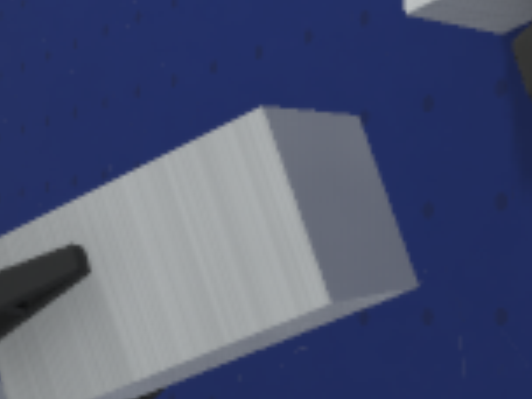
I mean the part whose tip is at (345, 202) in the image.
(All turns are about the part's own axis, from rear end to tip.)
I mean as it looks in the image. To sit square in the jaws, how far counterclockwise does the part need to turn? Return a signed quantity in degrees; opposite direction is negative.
-17.1
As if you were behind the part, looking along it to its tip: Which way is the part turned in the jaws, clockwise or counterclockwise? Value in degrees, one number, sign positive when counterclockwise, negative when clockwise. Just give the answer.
-17.1
